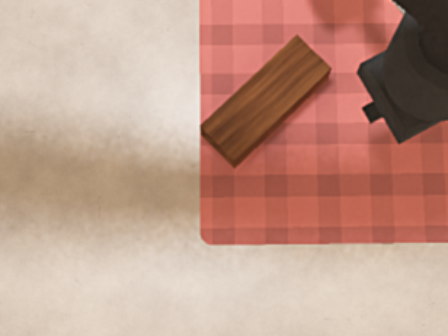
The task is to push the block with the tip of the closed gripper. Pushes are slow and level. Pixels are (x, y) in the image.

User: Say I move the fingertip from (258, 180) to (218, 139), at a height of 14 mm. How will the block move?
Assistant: It slides, and turns clockwise by about 20° (seen from above).
